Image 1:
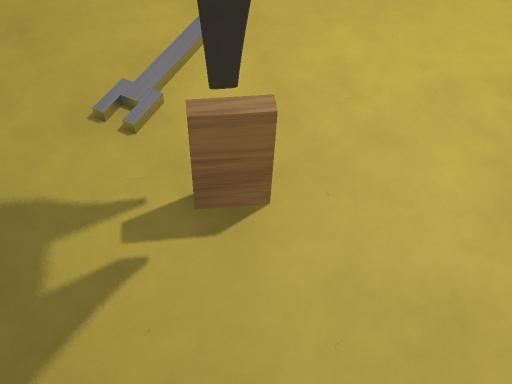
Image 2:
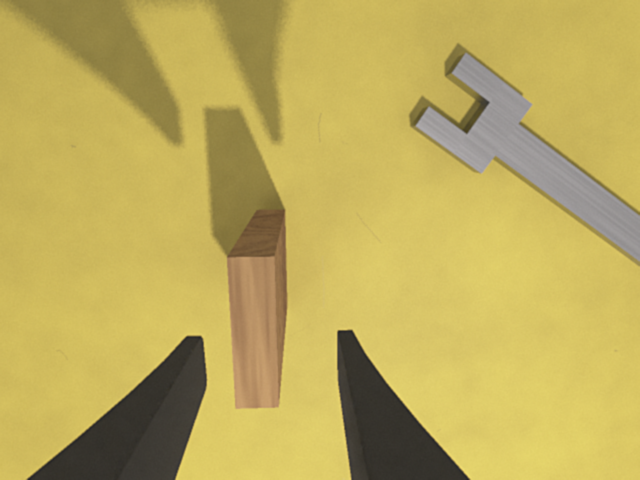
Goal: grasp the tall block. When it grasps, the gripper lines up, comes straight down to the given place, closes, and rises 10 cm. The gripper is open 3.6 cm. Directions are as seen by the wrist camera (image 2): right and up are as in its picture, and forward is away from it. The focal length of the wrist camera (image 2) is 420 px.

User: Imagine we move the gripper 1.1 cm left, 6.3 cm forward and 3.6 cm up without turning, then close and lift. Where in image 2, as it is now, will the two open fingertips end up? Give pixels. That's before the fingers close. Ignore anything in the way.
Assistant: (220, 232) and (305, 230)

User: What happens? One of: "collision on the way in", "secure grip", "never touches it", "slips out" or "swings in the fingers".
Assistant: secure grip

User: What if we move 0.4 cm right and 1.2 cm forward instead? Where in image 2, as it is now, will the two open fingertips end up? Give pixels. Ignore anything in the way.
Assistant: (229, 348) and (348, 344)
